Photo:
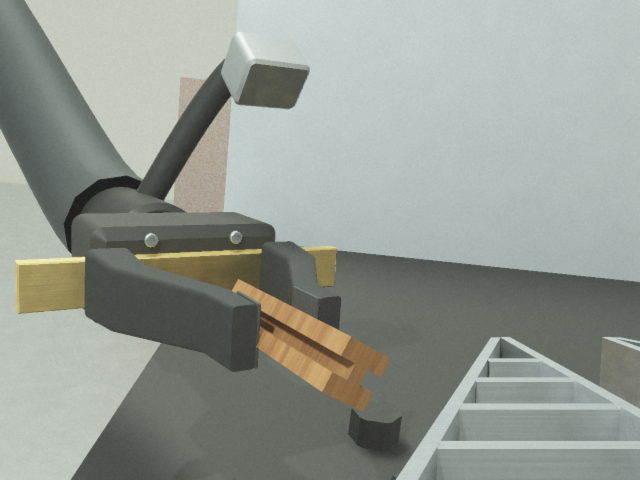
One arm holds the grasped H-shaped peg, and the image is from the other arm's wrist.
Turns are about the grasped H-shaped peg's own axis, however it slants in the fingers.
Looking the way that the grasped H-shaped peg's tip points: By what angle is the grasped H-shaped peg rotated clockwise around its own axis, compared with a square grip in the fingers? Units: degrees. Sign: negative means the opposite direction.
-30
